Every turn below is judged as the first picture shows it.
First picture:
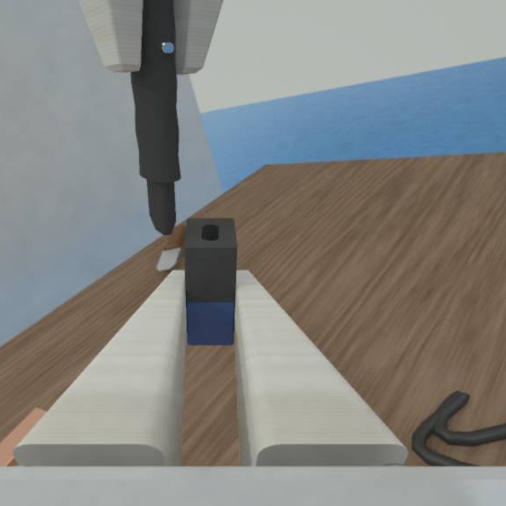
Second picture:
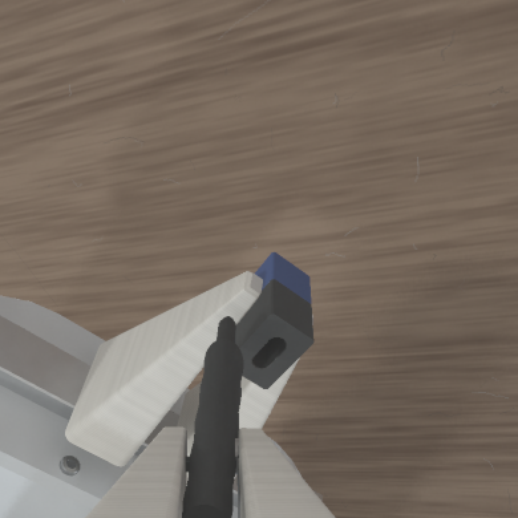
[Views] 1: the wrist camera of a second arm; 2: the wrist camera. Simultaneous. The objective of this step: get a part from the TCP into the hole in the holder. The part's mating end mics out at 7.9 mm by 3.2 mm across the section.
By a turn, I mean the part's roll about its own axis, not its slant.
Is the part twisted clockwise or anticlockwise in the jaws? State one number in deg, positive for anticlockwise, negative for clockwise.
0
